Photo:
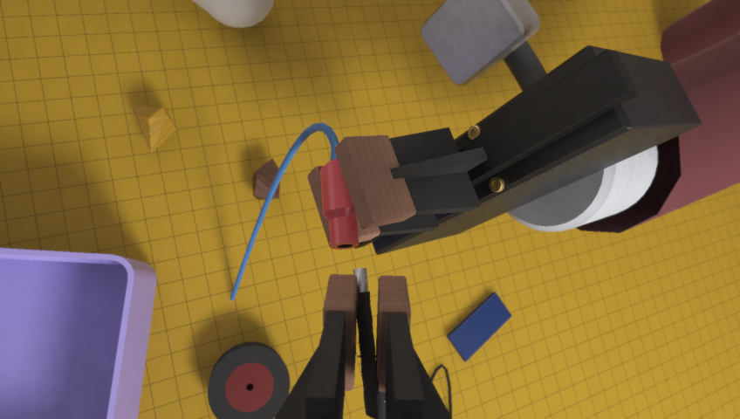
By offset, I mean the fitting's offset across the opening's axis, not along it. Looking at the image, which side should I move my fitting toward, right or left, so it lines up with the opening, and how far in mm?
Left, 3 mm
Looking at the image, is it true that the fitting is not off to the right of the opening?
No
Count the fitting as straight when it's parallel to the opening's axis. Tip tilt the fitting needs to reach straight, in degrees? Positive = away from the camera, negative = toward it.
+4.0°
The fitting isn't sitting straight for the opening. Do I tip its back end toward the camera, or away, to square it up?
Toward
